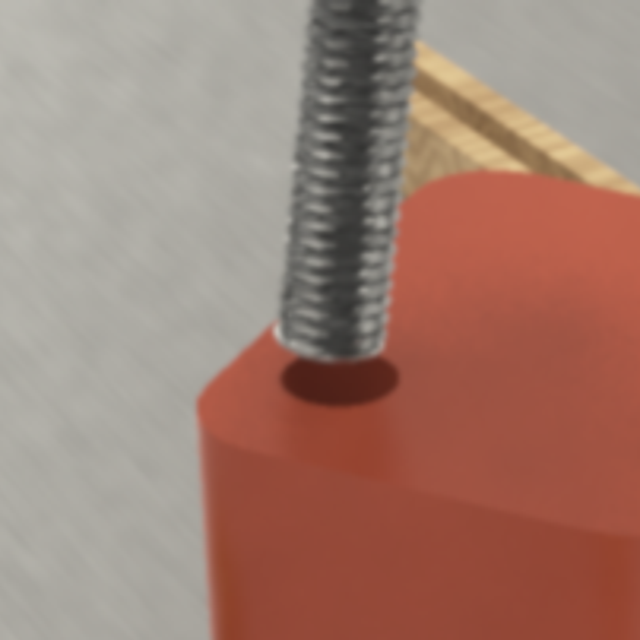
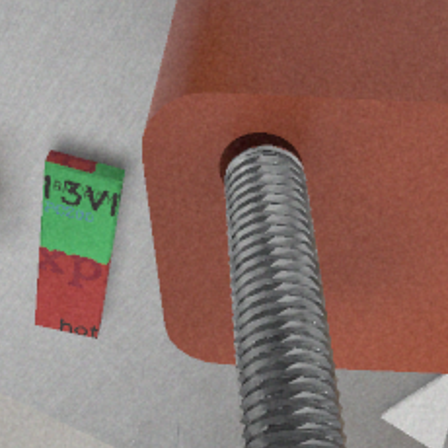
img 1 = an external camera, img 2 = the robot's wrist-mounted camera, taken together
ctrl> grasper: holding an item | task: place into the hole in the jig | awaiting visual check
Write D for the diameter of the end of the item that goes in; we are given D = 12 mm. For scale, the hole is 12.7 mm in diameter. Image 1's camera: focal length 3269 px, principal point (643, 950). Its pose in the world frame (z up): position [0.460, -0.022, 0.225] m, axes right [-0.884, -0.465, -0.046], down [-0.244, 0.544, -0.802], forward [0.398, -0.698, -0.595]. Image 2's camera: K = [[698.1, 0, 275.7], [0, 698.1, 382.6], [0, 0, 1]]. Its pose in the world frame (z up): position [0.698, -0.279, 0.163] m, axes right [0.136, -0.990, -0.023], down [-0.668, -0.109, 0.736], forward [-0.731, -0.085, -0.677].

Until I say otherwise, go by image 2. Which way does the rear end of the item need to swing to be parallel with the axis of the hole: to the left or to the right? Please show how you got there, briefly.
Tip at (264, 176)
30 mm back along its center line: (282, 342)
If it were straight, that would be at (255, 329)
The difference has a component of 28.2 px to the right
At about 8.28 px/mm, that's 28.2 / 8.28 = 3.4 mm
Its rear end leans asin(3.4 / 30) = 7° that way, so its tip points to the left
Final answer: Left

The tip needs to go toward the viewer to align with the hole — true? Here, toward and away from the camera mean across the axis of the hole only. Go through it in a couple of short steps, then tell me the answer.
Image 2: tip at (264, 176), hole at (261, 170)
Image 1: tip at (329, 341), hole at (340, 377)
Let g be the gap along the axis, d the offset away from image 2's camera, and s the offset to the right in image 2
s ≈ 0.6 mm
In image 2 it looks 0.9 mm out along the axis: 0.58 g + 0.82 d = 0.9
In image 1 it looks 3.8 mm out along the axis: 0.88 g - 0.23 d + 0.42 s = 3.8
Solving: g = 3.6 mm, d = -1.5 mm
Final answer: No

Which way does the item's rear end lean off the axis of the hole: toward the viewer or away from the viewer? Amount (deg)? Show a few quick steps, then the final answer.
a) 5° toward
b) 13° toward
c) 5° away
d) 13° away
If it were straight, the item would be seen about 36° from end-on
It's seen about 41° from end-on
Its rear end leans 41 - 36 = 5° away from the viewer, so its tip points toward the viewer
Final answer: c
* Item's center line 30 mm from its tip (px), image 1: (357, 67)
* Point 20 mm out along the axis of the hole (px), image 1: (334, 203)
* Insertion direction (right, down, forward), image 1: [-0.03, 0.78, 0.62]
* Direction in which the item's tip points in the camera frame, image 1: [-0.15, 0.82, 0.56]
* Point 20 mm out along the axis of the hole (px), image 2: (255, 260)
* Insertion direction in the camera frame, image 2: [0.03, -0.79, 0.61]
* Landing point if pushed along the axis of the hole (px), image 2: (265, 161)
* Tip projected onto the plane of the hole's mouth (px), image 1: (330, 372)
